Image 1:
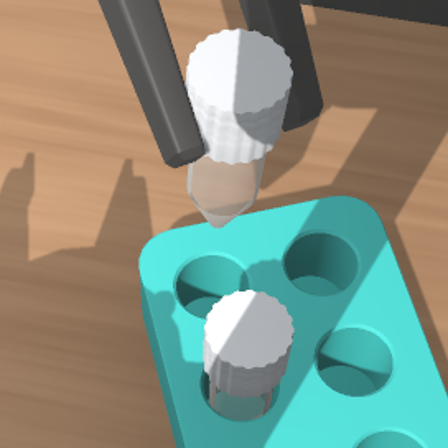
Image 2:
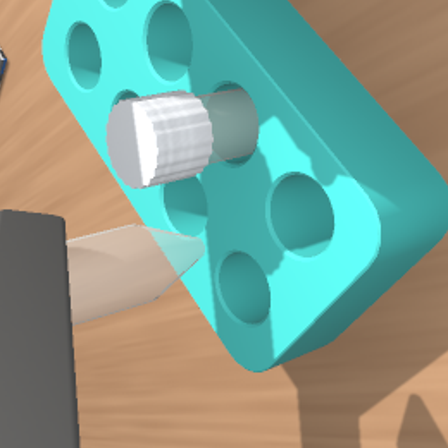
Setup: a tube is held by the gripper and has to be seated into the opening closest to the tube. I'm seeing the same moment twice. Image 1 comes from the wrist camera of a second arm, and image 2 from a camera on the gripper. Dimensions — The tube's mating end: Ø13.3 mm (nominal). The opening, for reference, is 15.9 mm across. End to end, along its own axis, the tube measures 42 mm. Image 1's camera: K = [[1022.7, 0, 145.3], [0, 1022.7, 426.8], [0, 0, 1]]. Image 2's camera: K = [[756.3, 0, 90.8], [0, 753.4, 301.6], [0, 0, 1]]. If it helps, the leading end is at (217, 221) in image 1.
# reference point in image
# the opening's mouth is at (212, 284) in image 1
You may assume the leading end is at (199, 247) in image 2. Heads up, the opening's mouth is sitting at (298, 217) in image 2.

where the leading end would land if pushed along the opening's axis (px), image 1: (213, 284)
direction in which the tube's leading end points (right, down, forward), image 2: [0.87, -0.25, 0.43]
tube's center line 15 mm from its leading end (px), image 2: (125, 267)
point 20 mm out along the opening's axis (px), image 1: (216, 232)
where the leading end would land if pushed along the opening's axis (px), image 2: (297, 217)

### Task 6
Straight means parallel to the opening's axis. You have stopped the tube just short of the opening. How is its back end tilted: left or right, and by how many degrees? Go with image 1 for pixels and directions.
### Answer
Right, 2.7°

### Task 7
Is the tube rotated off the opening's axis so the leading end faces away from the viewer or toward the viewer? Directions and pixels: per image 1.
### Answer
away

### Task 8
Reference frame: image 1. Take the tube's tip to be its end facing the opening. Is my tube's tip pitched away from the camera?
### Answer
Yes.
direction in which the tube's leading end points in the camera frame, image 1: [-0.02, 0.36, 0.93]
